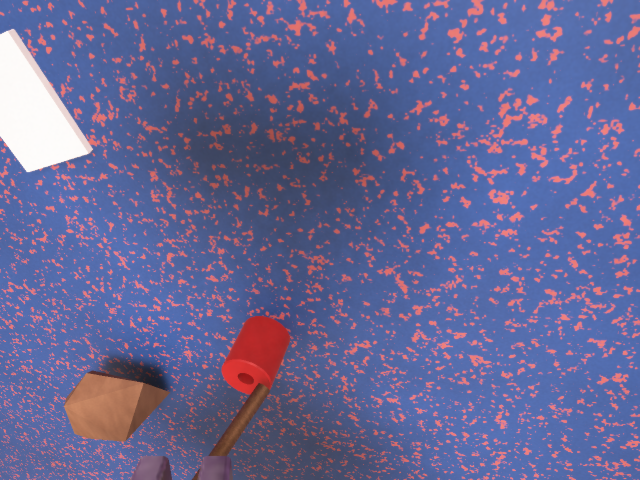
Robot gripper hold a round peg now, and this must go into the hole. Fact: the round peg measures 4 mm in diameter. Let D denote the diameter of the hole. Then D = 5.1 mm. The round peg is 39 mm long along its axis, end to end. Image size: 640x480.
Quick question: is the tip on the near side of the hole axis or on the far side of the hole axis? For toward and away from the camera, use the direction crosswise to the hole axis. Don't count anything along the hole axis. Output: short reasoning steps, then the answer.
Tip at [264, 387], hole at [245, 378]
Gap along the axis ≈ 2.8 mm
Pushed straight in, it lands at [267, 379]
Its miss has a component of 8.2 px to the near side
Scale that way ≈ 2.01 px/mm
Offset = 8.2 / 2.01 = 4.1 mm
Final answer: near side
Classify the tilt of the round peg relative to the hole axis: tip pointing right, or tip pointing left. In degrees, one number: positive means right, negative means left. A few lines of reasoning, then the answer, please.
Tip at [264, 387]
10 mm back along its center line: [242, 418]
If it were straight, that would be at [251, 418]
The difference has a component of 7.2 px left
At about 3.77 px/mm, that's 7.2 / 3.77 = 1.9 mm
Its back end leans asin(1.9 / 10) = 11° that way, so its tip points right
Final answer: 11
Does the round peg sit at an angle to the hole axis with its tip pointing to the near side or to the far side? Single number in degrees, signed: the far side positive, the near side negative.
-19
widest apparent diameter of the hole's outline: 18 px
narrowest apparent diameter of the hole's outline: 10 px
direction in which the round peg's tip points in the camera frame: [0.52, -0.69, 0.50]
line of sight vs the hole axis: 57 degrees
